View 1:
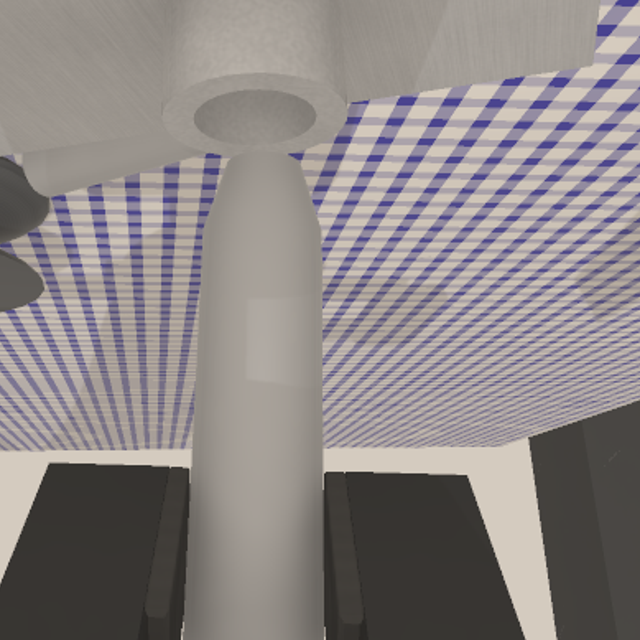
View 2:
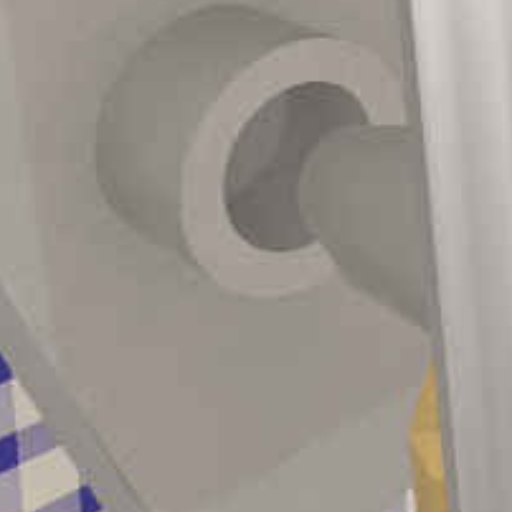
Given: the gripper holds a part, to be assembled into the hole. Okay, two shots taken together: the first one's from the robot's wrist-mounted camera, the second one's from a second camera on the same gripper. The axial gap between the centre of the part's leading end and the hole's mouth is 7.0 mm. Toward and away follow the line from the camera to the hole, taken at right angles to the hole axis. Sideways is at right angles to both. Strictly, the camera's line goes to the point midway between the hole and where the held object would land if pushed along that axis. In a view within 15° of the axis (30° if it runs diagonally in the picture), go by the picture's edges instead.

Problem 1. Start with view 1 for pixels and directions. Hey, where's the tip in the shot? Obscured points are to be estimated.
(263, 166)

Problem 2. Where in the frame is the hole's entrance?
(255, 119)

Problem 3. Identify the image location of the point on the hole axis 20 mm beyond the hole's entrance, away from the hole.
(258, 261)

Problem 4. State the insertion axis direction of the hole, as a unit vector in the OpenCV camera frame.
[-0.02, -0.91, 0.40]

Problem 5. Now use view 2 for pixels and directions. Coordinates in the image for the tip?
(342, 177)

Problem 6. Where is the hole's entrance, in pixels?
(301, 166)

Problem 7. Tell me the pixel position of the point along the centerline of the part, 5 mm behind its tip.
(375, 194)

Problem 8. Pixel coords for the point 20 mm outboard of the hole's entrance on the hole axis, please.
(430, 229)

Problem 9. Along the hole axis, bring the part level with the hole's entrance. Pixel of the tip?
(300, 157)

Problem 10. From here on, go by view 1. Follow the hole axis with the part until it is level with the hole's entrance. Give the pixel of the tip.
(262, 119)

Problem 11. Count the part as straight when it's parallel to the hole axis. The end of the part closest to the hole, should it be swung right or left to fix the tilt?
It should be swung left.

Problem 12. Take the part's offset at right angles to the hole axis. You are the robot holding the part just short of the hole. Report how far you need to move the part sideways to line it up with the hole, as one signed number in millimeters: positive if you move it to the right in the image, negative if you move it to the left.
-1 mm

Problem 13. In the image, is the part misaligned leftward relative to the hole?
No

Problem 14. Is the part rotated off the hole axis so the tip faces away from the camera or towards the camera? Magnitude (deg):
Towards, 1°

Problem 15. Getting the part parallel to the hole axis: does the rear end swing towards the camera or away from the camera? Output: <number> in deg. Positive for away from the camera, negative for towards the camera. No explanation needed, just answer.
-1
